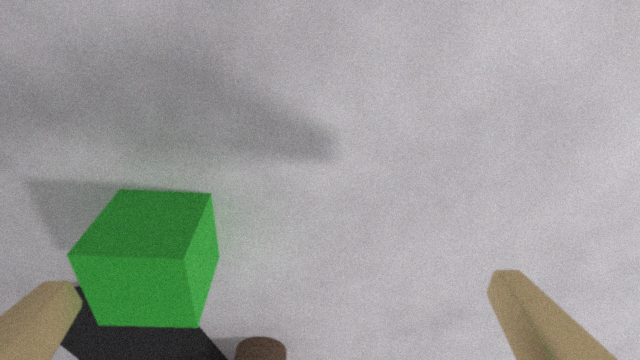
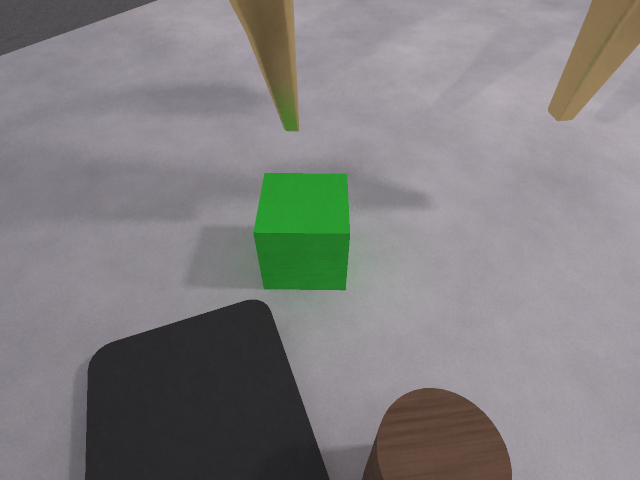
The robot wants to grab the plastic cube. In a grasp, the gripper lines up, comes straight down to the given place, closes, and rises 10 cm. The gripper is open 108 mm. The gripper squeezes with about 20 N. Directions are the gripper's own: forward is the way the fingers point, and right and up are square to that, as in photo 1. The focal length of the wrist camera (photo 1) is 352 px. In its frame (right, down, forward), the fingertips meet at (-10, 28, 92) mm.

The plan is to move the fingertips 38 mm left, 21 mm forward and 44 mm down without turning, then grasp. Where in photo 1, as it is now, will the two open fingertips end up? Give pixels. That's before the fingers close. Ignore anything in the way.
(52, 327) and (337, 320)

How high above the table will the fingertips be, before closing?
35 mm

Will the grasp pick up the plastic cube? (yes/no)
no

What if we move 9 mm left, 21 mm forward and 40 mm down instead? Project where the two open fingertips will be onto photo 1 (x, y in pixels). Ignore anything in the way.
(127, 316) and (416, 309)
